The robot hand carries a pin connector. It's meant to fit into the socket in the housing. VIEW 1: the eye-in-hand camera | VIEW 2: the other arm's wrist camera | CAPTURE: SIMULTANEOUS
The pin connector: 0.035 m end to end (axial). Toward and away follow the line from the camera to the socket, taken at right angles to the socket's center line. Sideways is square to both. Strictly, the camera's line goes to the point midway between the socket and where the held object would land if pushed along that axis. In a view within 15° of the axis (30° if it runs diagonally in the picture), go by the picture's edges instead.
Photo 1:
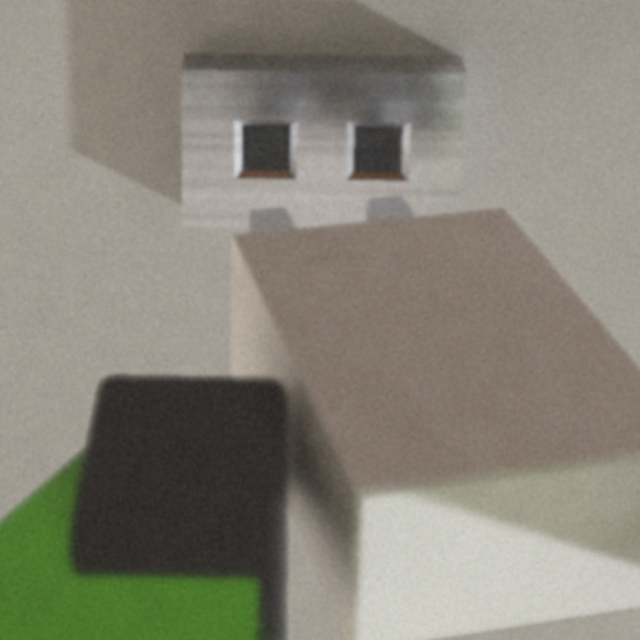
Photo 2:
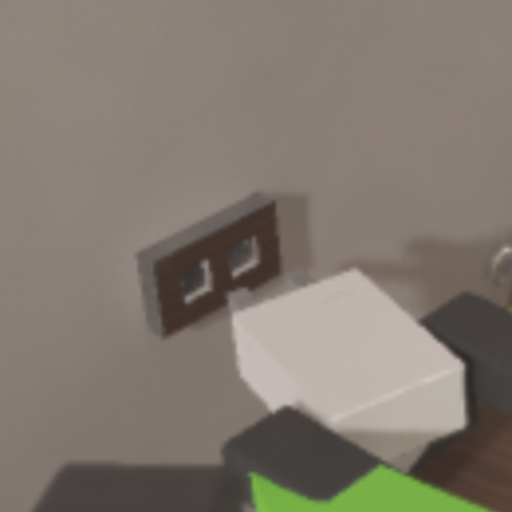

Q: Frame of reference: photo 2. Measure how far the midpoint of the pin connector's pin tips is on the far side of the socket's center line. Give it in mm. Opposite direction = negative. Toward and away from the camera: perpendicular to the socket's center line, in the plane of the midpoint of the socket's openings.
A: -0.9
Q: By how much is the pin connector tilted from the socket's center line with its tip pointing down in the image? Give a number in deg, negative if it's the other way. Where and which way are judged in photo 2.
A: -9.4
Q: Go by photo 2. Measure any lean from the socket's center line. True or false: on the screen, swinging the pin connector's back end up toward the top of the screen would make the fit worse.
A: False
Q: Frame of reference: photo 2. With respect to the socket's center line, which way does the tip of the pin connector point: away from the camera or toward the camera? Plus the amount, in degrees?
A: 11.2 degrees away
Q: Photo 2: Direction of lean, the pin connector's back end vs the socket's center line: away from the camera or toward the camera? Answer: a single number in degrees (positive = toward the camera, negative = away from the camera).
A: 11.2
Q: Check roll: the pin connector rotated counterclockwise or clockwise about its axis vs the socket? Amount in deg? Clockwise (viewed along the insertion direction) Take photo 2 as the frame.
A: 0.0 degrees
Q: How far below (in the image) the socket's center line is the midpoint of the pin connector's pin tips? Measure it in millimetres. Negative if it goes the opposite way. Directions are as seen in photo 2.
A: -0.7
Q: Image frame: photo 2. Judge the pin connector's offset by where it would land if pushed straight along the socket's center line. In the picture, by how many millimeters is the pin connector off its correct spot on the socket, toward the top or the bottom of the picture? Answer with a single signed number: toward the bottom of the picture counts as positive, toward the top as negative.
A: -0.7 mm
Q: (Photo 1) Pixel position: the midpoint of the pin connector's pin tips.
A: [325, 218]
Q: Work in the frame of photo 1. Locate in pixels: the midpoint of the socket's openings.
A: [322, 150]
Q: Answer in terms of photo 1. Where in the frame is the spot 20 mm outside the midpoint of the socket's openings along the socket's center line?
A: [328, 277]
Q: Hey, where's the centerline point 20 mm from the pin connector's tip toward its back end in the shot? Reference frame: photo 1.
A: [423, 379]
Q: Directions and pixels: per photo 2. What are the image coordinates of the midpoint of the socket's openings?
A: [220, 268]
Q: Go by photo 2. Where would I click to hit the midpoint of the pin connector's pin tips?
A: [265, 288]
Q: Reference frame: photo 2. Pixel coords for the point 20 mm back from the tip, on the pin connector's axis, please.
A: [338, 361]
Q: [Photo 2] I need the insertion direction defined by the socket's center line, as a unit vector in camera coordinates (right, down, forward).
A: [-0.78, -0.33, 0.54]
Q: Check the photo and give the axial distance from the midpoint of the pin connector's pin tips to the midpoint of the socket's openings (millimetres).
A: 9.2
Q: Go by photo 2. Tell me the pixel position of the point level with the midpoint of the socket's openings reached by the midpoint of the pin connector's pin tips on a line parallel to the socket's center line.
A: [219, 262]
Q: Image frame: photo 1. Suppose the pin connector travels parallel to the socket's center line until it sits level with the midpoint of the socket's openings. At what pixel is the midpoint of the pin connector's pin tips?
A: [322, 165]
